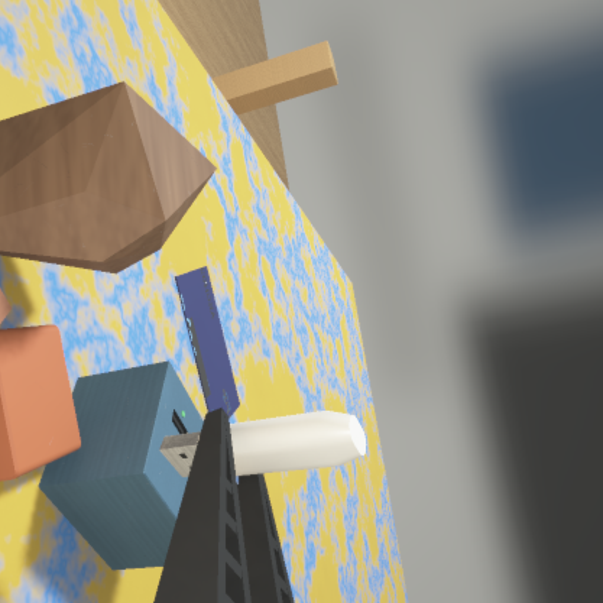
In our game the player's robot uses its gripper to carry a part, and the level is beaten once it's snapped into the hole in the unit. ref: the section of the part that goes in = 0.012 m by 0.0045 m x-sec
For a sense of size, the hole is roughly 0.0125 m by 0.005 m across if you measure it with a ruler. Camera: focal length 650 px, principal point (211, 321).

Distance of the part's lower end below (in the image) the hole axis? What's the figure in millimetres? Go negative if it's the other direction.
8.4

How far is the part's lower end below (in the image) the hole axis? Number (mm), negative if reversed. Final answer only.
8.4

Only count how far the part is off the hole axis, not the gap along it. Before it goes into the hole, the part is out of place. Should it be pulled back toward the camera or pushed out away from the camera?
Pushed out

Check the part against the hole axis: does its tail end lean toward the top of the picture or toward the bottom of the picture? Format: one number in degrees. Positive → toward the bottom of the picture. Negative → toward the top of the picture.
0

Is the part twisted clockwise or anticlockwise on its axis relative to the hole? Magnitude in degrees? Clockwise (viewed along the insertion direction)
2 degrees clockwise

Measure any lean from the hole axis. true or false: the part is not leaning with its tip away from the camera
false

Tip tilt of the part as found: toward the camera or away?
As found, the tip is tilted 12° away from the camera.
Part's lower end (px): (173, 457)
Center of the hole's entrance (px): (180, 426)
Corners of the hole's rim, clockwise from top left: (173, 408), (188, 432), (186, 444), (171, 420)
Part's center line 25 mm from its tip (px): (256, 447)
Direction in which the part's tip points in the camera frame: [-0.84, 0.20, 0.50]
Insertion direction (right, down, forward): [-0.93, 0.19, 0.32]
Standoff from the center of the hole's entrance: 12.8 mm
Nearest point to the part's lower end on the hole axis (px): (216, 421)
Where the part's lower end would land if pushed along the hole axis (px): (129, 462)
